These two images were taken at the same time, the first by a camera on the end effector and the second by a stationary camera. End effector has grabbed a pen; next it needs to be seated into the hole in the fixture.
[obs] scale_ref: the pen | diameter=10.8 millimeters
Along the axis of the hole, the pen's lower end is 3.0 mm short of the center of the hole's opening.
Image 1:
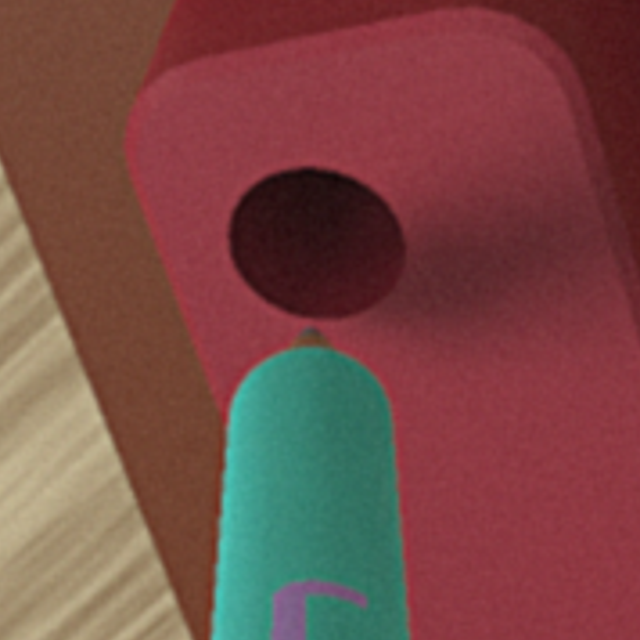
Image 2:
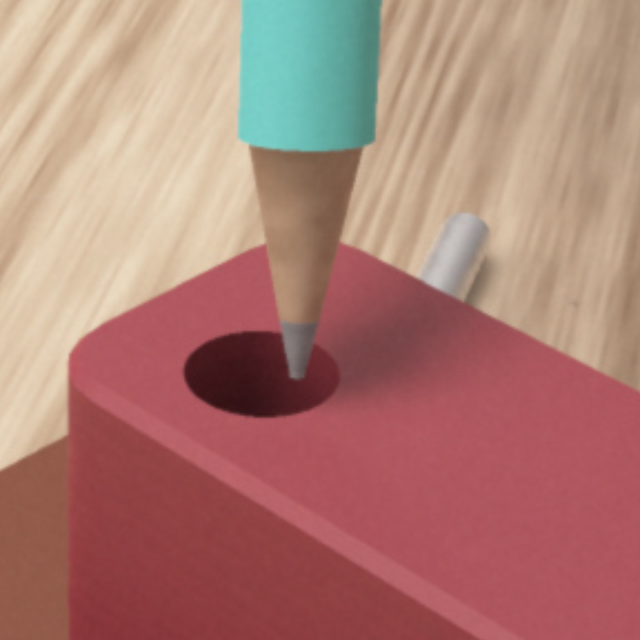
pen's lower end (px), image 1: (311, 333)
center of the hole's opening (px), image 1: (316, 244)
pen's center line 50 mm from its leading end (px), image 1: (311, 608)
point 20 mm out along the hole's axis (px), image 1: (271, 405)
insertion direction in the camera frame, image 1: [0.15, -0.50, 0.85]
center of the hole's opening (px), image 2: (261, 373)
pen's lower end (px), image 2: (297, 376)
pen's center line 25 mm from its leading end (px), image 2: (308, 69)
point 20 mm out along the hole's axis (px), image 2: (271, 163)
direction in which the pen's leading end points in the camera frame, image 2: [0.00, 0.95, 0.31]
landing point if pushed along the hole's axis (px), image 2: (295, 407)
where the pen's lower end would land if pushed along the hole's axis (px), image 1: (317, 310)
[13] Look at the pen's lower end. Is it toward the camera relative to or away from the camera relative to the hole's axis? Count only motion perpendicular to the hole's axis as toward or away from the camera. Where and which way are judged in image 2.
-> toward
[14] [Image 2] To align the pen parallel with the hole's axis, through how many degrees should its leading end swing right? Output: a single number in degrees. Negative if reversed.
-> -1
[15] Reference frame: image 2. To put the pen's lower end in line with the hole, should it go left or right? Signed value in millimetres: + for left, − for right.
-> 2.9
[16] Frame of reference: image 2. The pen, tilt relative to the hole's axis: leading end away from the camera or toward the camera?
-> toward
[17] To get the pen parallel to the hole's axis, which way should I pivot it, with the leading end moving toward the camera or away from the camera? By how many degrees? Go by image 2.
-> away, 18°
